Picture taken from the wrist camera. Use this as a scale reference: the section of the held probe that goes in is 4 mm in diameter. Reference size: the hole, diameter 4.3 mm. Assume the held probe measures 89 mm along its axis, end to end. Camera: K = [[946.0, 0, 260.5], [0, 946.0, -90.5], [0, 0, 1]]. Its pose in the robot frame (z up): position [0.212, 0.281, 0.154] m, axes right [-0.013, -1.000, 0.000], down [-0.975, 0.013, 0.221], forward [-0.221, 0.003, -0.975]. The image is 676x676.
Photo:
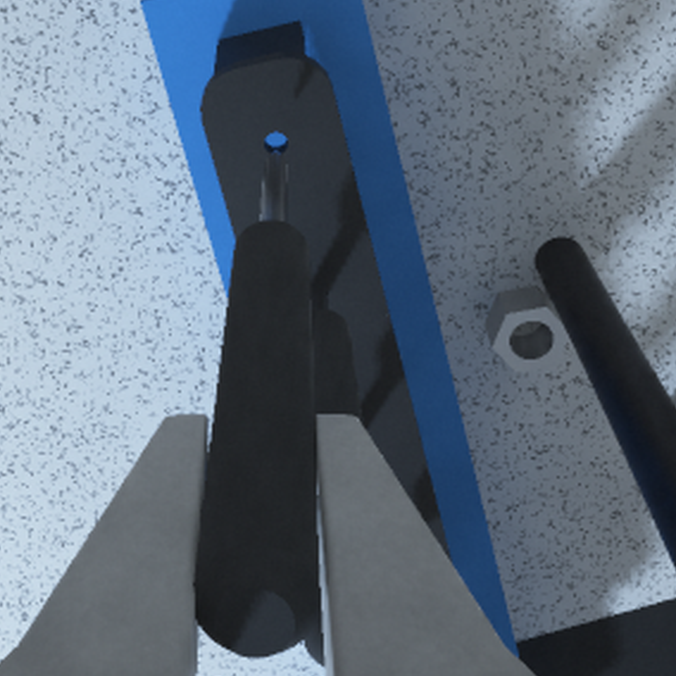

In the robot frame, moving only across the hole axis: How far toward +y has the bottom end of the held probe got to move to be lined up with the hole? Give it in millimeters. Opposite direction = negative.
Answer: 0.0

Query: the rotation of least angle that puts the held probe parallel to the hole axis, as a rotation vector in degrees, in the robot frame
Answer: [2, -4, 0]

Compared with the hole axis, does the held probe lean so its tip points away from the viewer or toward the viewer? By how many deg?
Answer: Away, 4 degrees

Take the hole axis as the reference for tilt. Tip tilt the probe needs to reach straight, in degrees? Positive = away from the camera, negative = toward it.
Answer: -4°

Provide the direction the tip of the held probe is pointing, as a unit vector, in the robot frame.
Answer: [-0.06, -0.03, -1.00]

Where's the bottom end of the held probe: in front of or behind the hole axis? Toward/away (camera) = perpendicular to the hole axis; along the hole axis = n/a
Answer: In front

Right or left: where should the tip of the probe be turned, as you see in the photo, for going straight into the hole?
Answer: left
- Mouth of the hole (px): [276, 143]
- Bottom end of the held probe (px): [276, 151]
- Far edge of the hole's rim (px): [276, 154]
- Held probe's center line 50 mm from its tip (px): [268, 326]
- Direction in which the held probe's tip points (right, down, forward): [0.04, -0.16, 0.99]
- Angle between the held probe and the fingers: 11 degrees
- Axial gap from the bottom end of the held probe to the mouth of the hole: 4.7 mm
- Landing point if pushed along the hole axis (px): [275, 139]
